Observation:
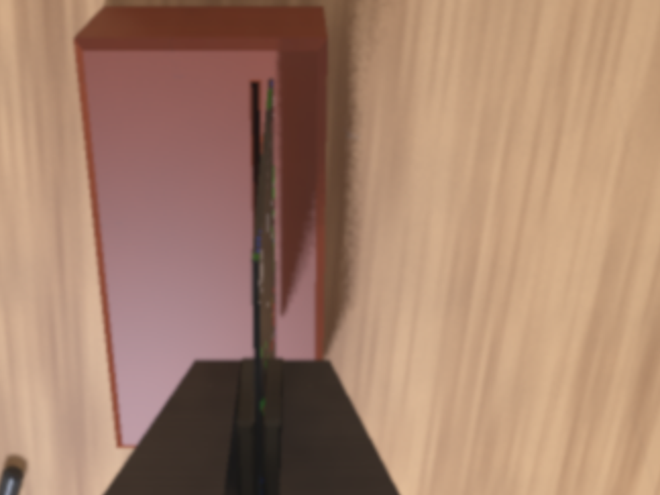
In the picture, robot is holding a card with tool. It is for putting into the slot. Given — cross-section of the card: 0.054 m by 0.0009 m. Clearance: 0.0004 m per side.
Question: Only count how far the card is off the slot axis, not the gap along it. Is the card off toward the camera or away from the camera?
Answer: toward the camera
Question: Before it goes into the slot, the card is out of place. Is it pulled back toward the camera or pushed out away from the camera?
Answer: Pulled back
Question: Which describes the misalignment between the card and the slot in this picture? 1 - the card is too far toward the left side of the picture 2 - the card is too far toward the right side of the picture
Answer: 2
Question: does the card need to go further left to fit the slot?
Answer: yes
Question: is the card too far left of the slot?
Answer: no
